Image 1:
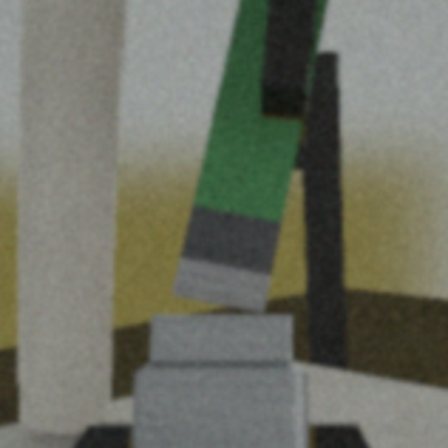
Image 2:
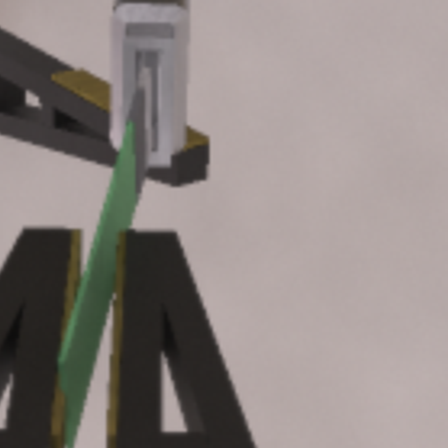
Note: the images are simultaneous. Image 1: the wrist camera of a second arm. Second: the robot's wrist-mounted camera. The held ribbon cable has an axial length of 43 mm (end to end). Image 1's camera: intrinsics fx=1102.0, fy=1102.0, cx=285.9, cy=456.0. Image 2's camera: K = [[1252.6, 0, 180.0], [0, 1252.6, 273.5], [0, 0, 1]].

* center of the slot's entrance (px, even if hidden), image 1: (222, 326)
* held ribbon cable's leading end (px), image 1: (218, 303)
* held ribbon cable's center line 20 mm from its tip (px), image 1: (255, 130)
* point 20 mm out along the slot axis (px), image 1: (224, 159)
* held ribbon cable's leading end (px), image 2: (147, 108)
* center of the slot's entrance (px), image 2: (147, 103)
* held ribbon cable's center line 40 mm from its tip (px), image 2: (72, 383)
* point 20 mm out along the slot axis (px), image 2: (140, 183)
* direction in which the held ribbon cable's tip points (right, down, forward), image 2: [0.13, -0.64, 0.76]
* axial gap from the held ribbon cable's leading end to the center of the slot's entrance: 2.7 mm
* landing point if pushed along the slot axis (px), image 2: (148, 98)
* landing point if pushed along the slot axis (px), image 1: (217, 326)
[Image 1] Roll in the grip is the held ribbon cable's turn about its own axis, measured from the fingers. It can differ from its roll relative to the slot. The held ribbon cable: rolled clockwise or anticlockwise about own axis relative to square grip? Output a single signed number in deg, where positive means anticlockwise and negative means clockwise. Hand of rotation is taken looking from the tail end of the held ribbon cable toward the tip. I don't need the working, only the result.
3
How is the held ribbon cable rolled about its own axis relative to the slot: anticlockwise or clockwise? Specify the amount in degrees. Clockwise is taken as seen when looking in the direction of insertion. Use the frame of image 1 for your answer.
anticlockwise, 2 deg
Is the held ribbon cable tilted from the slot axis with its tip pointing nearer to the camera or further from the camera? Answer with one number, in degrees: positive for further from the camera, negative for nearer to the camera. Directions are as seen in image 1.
7
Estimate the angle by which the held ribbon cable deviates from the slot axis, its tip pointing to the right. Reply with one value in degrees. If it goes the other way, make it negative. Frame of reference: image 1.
-11
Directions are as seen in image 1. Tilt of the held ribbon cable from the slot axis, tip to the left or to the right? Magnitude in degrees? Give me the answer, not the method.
left, 11 deg
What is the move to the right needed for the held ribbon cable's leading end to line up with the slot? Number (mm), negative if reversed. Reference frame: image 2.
-0.1
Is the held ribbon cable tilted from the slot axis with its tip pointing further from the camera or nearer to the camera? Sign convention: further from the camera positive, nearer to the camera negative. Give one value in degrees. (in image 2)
-12
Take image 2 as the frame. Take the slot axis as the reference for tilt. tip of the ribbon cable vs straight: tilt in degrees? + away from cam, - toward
-12°
